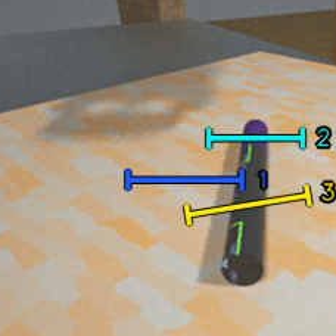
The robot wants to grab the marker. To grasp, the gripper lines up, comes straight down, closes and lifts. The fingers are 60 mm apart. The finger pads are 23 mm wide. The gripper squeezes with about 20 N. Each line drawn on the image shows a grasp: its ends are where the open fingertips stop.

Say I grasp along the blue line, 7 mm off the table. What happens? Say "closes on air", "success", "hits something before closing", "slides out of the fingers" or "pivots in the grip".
hits something before closing
